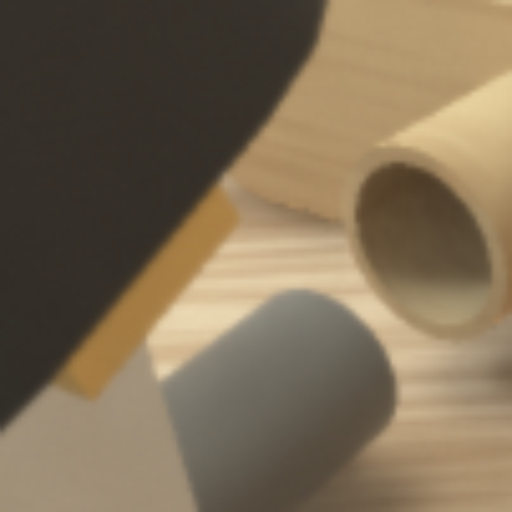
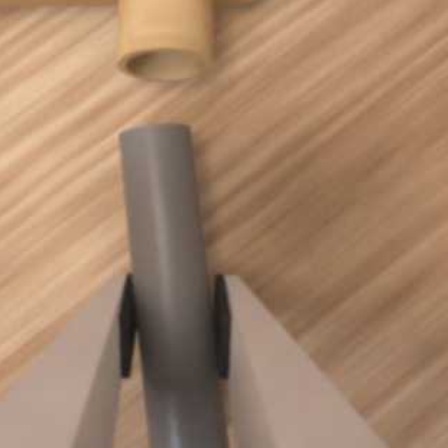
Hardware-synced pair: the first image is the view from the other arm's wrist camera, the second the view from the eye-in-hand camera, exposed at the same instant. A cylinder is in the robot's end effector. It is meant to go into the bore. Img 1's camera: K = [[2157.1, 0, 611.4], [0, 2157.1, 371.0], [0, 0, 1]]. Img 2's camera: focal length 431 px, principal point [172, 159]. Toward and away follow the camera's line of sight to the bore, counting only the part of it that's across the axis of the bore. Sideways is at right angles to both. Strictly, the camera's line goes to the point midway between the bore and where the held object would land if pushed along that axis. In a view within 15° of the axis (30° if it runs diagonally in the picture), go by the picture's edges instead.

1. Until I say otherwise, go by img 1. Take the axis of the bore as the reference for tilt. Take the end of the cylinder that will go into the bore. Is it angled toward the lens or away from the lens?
Away from the lens
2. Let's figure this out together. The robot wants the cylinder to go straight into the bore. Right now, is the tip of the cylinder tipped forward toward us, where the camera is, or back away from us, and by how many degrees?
Back away from us, 5 degrees.
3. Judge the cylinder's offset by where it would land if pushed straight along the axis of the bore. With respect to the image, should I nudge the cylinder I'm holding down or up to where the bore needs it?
up
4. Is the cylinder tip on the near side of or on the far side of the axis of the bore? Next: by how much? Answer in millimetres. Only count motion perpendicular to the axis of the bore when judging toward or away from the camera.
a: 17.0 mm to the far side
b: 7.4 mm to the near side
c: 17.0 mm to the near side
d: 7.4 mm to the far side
d
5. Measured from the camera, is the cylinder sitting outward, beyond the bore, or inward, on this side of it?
Outward
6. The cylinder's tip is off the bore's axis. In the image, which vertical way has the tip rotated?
Up
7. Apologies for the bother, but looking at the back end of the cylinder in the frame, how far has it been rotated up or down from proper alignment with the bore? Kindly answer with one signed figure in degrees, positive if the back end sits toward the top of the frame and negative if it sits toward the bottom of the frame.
-5°
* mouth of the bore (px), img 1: [422, 244]
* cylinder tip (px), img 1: [324, 366]
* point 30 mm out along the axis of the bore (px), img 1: [215, 374]
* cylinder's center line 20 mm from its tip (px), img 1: [201, 468]
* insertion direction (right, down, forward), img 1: [0.59, -0.44, 0.68]
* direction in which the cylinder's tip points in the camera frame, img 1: [0.48, -0.48, 0.73]
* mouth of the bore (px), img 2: [165, 67]
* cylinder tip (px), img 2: [154, 132]
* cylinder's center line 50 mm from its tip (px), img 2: [178, 345]
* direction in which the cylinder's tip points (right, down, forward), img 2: [-0.11, -0.98, 0.13]
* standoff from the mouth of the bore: 13.4 mm
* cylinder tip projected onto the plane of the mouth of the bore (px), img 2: [155, 79]
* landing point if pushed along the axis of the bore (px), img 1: [410, 310]
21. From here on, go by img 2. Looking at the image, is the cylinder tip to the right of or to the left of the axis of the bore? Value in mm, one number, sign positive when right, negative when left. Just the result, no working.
-2.4
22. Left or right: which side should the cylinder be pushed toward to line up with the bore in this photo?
right
